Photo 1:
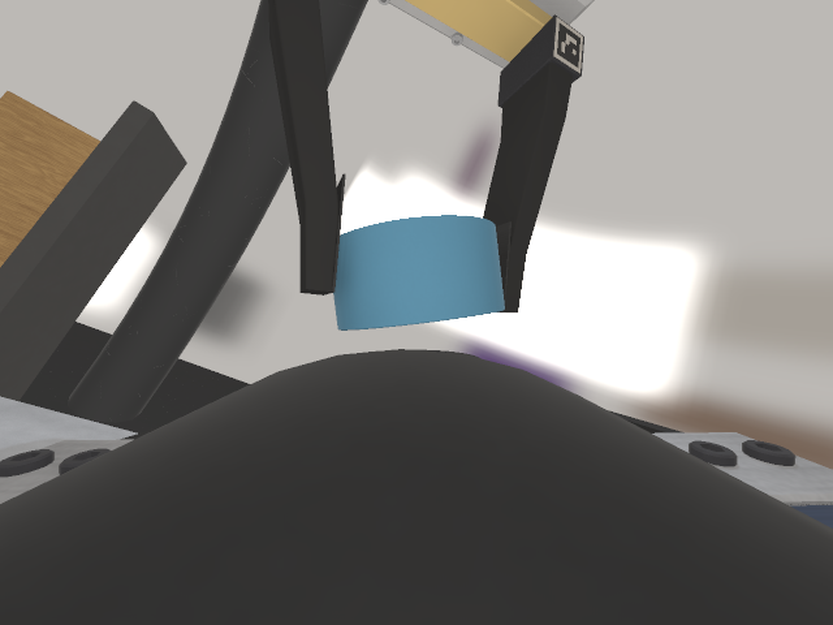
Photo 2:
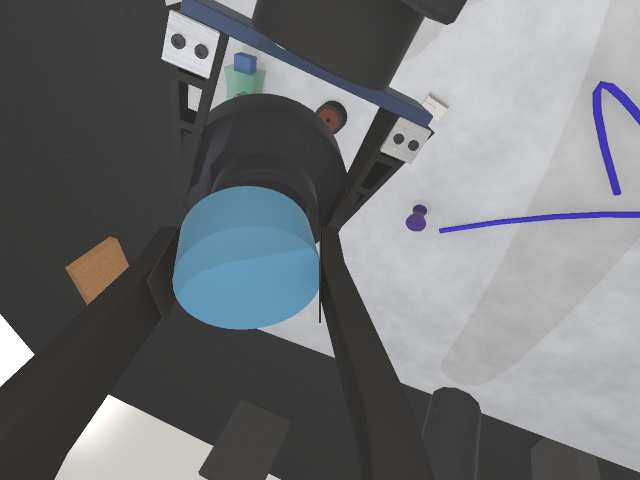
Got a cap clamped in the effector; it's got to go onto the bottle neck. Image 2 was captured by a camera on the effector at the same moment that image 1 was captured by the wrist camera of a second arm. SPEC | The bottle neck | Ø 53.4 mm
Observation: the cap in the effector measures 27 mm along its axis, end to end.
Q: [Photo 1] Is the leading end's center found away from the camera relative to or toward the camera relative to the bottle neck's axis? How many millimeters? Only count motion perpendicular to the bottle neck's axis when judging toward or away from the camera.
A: 4.6 mm away

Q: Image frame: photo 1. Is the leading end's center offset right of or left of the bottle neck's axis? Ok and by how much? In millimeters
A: 5.5 mm right

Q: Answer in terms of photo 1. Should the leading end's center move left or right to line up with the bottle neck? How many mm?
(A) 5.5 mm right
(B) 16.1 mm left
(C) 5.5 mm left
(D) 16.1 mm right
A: C

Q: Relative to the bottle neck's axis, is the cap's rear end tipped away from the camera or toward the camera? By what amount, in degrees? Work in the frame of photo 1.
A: 1° toward
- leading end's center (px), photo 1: (421, 318)
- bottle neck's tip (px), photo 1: (405, 359)
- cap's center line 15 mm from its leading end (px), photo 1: (416, 276)
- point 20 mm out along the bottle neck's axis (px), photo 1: (405, 300)
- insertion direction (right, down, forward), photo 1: [0.01, 1.00, 0.00]
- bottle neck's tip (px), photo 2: (264, 219)
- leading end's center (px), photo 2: (248, 240)
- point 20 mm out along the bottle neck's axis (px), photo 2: (262, 245)
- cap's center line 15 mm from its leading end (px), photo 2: (249, 263)
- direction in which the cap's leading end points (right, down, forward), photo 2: [-0.21, -0.63, 0.75]
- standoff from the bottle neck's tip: 13.6 mm
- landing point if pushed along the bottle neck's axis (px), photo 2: (250, 223)
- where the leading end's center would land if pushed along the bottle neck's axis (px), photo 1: (421, 356)

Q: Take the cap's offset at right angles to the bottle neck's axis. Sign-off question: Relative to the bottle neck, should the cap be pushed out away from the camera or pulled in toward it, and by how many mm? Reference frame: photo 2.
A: In toward the camera, 3.1 mm
